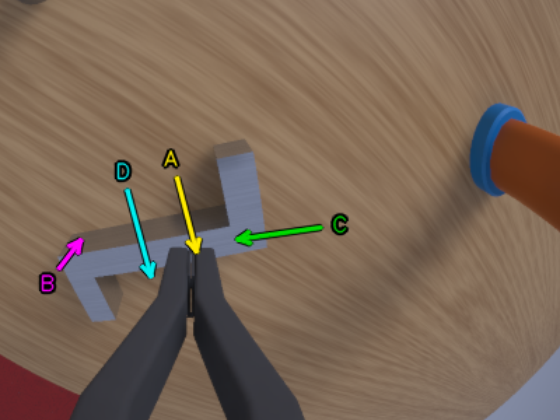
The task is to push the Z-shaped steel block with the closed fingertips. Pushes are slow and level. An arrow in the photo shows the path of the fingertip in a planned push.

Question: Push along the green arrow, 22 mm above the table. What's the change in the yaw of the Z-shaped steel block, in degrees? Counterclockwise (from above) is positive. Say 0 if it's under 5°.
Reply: 0
